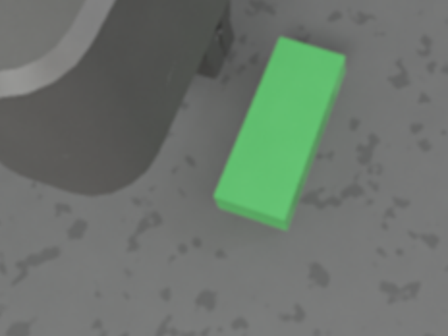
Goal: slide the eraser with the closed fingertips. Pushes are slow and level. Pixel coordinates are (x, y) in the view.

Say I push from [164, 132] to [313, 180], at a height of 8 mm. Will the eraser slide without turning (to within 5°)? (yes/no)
no
